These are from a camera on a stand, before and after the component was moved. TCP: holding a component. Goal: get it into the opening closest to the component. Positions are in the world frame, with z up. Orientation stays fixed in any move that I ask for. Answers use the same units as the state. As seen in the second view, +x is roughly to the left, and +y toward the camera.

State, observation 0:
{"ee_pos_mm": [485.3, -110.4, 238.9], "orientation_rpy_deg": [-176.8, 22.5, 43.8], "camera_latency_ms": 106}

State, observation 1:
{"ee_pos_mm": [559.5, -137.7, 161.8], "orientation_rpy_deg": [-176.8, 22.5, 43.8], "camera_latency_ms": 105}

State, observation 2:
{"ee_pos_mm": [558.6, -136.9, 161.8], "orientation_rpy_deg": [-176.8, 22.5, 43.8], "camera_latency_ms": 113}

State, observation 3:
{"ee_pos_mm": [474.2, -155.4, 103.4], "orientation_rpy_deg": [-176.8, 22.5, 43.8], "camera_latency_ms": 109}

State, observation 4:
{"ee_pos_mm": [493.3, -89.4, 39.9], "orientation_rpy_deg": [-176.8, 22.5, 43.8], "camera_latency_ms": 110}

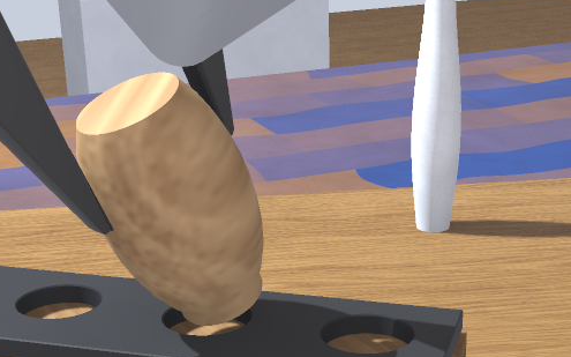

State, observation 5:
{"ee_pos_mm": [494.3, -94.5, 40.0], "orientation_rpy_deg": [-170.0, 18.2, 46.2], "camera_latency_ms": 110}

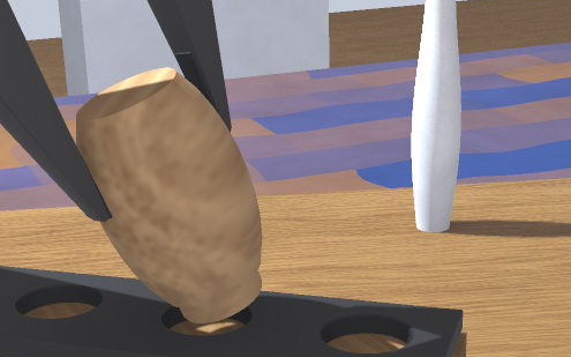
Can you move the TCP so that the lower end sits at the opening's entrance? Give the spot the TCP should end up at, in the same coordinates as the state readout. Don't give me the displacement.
[499.3, -92.4, 35.6]
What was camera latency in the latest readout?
110 ms
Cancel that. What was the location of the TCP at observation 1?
[559.5, -137.7, 161.8]
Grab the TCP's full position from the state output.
[494.3, -94.5, 40.0]
